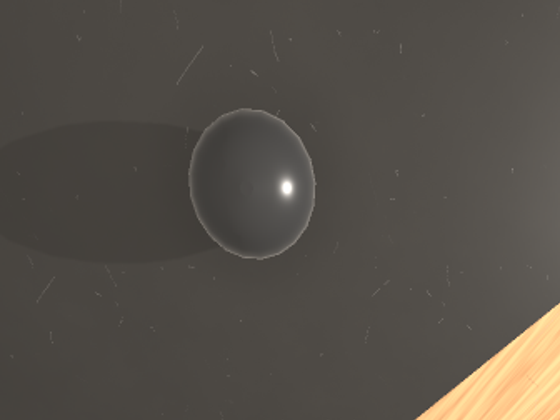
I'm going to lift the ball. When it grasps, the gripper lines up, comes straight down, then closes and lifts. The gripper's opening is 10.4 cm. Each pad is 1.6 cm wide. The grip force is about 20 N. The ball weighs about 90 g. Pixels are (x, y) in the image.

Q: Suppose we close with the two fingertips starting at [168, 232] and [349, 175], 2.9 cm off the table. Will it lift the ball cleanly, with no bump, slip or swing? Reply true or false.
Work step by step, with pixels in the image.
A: Way in: clear.
The fingers overlap it by 3.7 cm from their tips.
Width at the pads: 6.5 cm
Once gripped, the pads press on it head-on.
Weight: about 90 g
Center of mass: [253, 189], 0.7 cm horizontally from the middle of where it's gripped
The pads can hold that.
Answer: true
